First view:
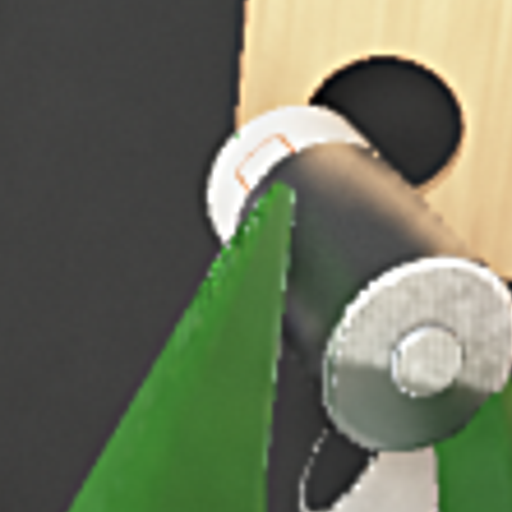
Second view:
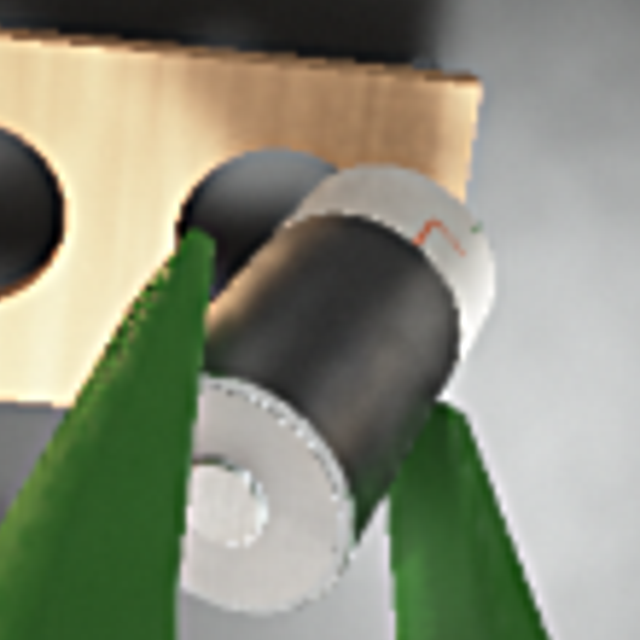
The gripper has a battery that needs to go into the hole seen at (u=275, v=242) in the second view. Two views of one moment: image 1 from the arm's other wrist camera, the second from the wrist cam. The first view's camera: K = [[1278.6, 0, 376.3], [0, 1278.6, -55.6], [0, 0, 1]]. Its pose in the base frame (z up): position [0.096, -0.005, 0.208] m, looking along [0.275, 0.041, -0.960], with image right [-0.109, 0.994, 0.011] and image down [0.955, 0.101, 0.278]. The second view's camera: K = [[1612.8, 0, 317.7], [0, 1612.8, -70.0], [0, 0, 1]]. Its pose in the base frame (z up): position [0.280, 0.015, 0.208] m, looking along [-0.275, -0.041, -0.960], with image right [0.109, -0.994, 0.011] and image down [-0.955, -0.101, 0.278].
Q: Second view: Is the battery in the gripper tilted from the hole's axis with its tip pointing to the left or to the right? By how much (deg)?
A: Right, 22°
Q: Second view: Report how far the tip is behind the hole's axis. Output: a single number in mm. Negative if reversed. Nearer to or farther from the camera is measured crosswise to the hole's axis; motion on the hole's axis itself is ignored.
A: -2.7
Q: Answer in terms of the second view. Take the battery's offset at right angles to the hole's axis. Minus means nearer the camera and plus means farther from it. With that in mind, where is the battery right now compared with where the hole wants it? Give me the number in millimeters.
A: -2.7 mm
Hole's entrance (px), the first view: (383, 131)
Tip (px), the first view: (289, 183)
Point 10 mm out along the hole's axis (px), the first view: (384, 158)
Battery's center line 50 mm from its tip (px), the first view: (425, 357)
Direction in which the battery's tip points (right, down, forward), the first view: [-0.38, -0.25, 0.89]
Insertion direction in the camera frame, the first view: [-0.01, -0.28, 0.96]
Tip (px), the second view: (393, 261)
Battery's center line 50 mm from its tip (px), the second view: (224, 497)
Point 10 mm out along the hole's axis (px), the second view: (274, 279)
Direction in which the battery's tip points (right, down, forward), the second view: [0.36, -0.27, 0.89]
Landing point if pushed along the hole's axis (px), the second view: (388, 218)
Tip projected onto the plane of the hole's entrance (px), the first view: (293, 150)
